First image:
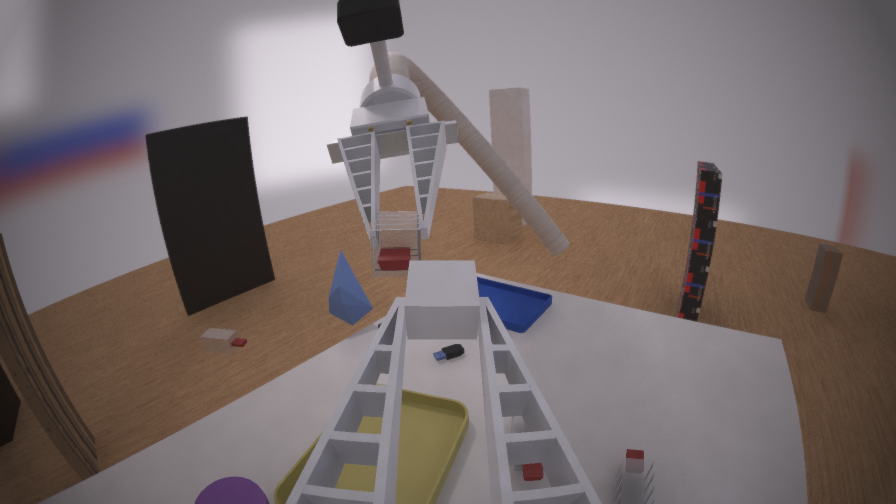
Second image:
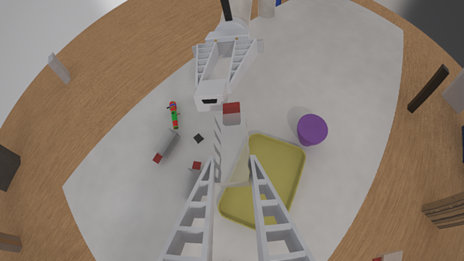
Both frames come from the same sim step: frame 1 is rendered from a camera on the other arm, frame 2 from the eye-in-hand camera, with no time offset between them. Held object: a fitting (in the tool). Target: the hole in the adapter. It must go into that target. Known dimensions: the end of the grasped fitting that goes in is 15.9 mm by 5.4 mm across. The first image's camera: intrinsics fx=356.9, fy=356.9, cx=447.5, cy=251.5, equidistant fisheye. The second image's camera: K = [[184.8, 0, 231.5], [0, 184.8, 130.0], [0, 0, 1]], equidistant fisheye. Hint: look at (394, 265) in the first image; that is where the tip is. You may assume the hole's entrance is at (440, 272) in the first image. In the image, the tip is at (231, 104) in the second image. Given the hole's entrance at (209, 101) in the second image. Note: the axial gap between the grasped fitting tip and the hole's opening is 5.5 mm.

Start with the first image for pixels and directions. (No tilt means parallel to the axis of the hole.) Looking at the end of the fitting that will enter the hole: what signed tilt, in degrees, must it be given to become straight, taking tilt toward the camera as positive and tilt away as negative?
-18.0°
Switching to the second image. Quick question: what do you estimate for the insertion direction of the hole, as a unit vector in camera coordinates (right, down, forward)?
[0.10, -0.73, 0.68]
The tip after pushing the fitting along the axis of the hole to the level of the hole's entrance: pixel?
(232, 100)
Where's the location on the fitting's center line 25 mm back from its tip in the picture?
(232, 127)
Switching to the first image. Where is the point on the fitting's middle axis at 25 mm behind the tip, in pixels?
(396, 249)
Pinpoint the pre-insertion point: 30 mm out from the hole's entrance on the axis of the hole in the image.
(440, 237)
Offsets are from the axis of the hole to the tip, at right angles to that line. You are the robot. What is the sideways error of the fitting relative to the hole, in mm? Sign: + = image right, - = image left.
-22.1 mm
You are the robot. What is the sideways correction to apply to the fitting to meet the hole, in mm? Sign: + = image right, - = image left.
+22.1 mm
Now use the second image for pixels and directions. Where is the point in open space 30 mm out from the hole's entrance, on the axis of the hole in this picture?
(203, 122)
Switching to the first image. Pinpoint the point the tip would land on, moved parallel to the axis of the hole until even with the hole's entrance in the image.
(392, 272)
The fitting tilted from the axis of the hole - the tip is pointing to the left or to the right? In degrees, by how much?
2.7° right
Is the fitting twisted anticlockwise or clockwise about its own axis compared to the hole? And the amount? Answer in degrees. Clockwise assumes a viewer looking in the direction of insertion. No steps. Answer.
0.8° anticlockwise
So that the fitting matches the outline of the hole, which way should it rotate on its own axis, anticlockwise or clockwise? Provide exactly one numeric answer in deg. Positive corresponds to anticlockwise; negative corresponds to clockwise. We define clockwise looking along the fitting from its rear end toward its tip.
-0.8
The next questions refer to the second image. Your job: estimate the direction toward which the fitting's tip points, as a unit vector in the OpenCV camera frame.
[-0.02, -0.90, 0.44]
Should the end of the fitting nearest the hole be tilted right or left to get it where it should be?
right
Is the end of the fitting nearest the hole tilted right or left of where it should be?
left
